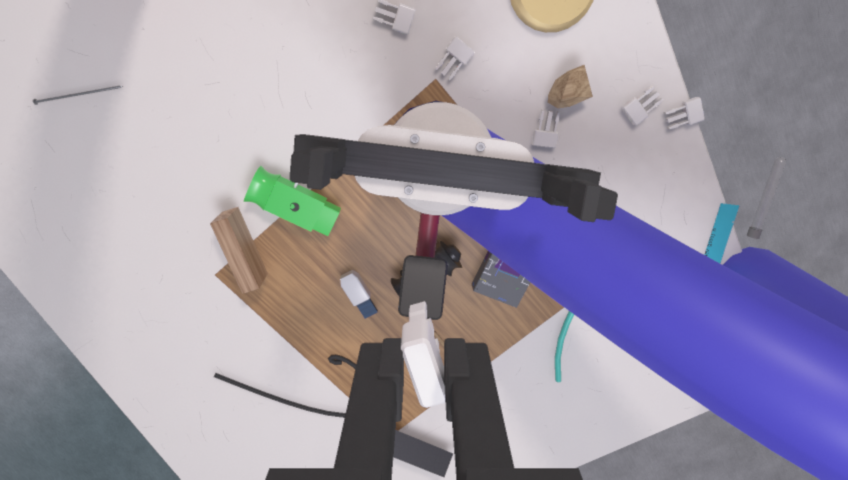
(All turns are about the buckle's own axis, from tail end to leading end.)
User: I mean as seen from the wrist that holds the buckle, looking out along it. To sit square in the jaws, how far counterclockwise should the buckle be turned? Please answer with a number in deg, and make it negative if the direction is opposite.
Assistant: -17
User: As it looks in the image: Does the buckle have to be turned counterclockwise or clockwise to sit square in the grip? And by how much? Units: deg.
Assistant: 17 degrees clockwise
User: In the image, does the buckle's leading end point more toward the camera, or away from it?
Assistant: Away
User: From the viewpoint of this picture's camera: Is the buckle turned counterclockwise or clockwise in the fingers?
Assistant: Counterclockwise
